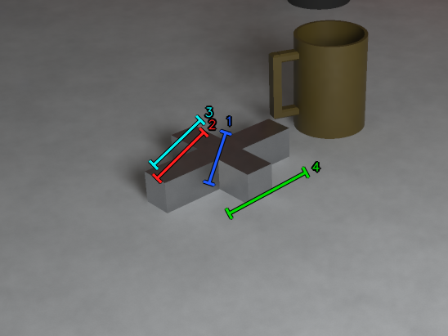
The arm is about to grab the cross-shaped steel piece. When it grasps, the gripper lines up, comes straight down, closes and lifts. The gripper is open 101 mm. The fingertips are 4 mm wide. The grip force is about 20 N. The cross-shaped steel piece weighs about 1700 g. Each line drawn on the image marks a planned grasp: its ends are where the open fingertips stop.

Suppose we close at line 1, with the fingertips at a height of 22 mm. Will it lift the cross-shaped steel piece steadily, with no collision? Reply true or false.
true
